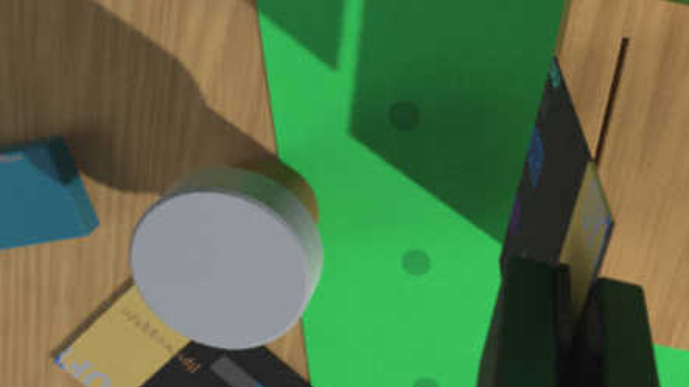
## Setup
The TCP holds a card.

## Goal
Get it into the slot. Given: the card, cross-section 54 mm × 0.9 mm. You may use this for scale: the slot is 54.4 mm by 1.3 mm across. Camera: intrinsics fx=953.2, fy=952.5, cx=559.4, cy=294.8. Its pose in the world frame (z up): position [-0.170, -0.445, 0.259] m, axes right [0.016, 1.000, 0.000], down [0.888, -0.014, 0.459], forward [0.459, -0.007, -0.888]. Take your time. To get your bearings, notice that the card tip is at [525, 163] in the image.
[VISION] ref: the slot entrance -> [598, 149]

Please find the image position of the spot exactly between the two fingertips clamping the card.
[559, 323]
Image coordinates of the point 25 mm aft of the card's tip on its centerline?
[534, 208]
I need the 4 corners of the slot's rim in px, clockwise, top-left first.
[621, 41], [626, 43], [577, 247], [572, 246]
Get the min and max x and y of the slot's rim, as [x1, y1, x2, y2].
[572, 41, 626, 247]
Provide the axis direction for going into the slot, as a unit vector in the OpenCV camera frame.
[0.00, -0.46, 0.89]
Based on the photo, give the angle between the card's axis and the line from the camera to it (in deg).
23.1
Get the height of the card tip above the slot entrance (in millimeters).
0.9
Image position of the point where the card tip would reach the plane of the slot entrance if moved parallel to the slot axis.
[526, 162]
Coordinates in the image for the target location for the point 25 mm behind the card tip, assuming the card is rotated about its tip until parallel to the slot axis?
[522, 202]
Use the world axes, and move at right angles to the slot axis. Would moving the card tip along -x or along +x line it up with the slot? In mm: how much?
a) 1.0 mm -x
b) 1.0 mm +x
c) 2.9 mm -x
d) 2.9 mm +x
c
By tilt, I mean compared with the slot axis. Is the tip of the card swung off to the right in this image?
No.
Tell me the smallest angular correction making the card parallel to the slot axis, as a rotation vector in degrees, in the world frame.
[6, -3, 0]
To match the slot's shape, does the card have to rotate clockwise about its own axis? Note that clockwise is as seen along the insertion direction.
no
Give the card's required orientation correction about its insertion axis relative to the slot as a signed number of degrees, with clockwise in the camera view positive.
-3.0°
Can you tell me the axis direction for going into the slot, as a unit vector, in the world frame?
[0.00, 0.00, -1.00]
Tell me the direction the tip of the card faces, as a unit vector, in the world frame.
[-0.06, -0.11, -0.99]
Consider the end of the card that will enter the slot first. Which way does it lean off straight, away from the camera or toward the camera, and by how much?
Toward the camera, 3.4°
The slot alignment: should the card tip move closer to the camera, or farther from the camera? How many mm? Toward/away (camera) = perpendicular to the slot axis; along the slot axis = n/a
3.1 mm closer
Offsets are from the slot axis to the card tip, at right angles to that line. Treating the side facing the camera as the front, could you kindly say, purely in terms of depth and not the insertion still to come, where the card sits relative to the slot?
Behind it
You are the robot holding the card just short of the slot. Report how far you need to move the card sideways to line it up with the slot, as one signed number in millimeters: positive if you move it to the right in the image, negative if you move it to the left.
+17.5 mm
